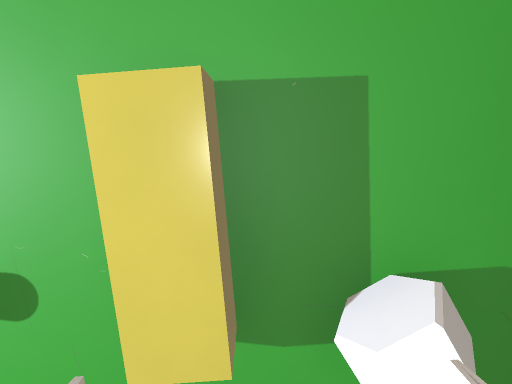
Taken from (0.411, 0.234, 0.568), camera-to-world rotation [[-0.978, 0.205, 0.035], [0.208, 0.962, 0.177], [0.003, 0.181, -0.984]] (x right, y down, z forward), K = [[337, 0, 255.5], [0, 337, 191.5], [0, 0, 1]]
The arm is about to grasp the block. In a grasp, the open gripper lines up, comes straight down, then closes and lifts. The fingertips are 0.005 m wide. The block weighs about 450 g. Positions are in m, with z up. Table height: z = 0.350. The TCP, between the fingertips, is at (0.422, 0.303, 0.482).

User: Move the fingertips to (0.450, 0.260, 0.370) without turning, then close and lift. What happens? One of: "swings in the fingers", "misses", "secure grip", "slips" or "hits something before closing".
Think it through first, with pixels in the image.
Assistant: Open fingertips: (110, 191) and (286, 182)
Their height above the table: 0.020 m
Way in: clear.
The fingers overlap it by 0.031 m from their tips.
Width at the pads: 0.058 m
Once gripped, the pads press on it about 5° from head-on.
Weight: about 450 g
Center of mass: (172, 226), 0.022 m horizontally from the middle of where it's gripped
The pads can hold that.
Answer: secure grip

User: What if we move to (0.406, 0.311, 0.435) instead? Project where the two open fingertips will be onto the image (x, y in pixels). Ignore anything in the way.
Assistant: (181, 311) and (427, 300)
